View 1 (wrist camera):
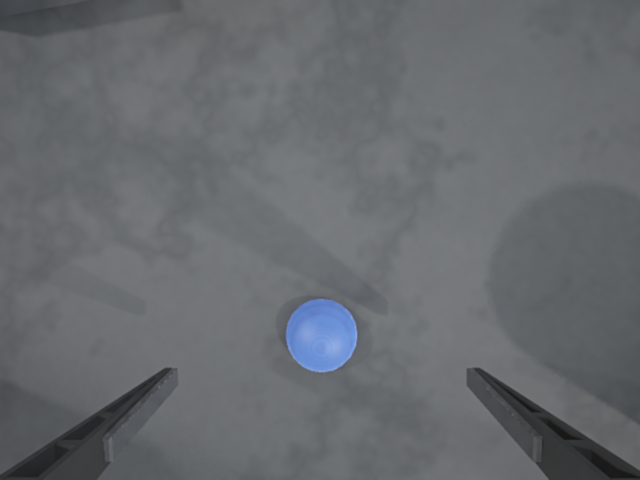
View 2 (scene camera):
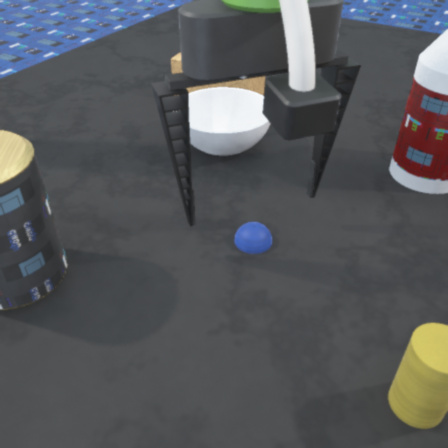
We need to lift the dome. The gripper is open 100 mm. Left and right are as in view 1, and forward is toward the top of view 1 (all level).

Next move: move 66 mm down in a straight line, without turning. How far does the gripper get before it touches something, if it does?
About 32 mm
